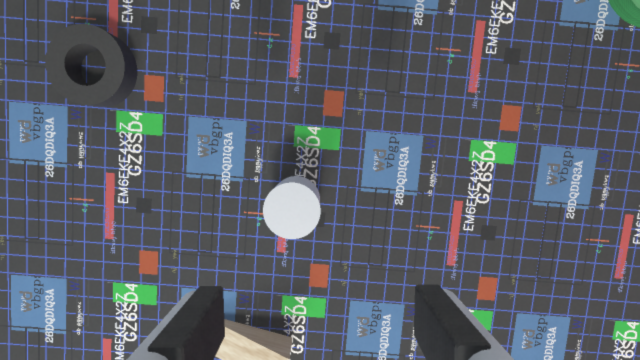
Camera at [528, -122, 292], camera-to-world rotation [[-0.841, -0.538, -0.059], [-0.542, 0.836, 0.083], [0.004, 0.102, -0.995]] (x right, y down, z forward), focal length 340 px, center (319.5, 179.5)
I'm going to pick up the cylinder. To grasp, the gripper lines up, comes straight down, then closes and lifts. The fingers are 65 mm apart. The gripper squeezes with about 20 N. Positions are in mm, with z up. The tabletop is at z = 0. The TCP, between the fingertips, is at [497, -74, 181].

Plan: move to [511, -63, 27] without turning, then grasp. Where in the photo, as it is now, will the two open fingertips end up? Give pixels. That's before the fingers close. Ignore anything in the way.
[255, 219] and [337, 219]

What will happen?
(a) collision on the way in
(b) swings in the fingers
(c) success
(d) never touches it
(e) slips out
c
